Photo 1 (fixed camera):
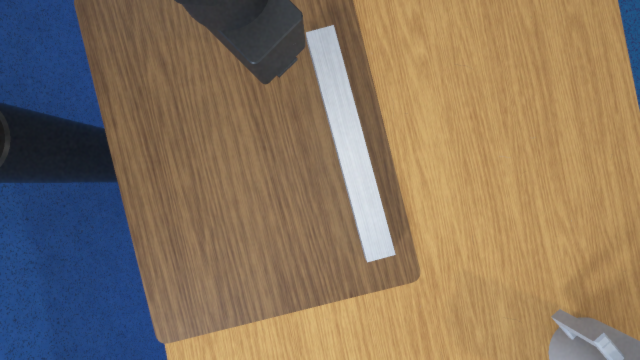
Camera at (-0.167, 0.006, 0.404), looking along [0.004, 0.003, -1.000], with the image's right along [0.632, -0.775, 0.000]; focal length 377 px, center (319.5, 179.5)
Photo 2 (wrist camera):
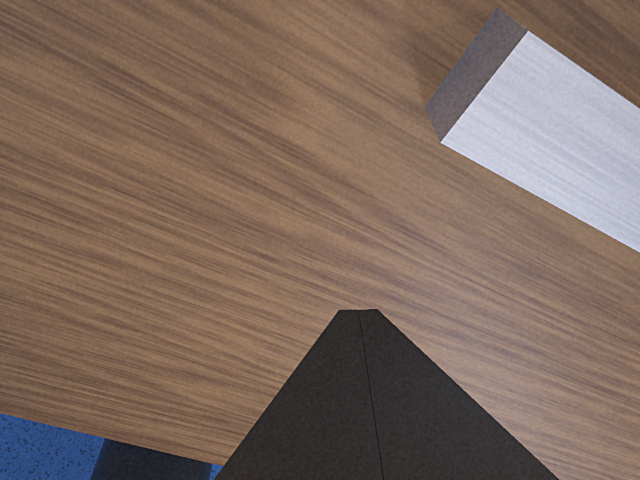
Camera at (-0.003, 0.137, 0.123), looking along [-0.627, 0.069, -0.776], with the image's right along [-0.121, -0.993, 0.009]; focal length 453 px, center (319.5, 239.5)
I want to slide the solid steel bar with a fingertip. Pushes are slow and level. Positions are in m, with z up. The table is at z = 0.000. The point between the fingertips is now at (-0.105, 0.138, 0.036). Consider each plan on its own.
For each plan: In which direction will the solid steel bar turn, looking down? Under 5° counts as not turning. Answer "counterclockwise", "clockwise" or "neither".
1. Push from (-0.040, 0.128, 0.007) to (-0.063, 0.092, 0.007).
neither
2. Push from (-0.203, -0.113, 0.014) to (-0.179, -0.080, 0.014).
neither
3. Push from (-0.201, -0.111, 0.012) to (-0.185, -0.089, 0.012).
neither
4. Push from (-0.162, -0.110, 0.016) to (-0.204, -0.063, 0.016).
clockwise
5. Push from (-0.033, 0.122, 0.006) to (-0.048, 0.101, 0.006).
neither
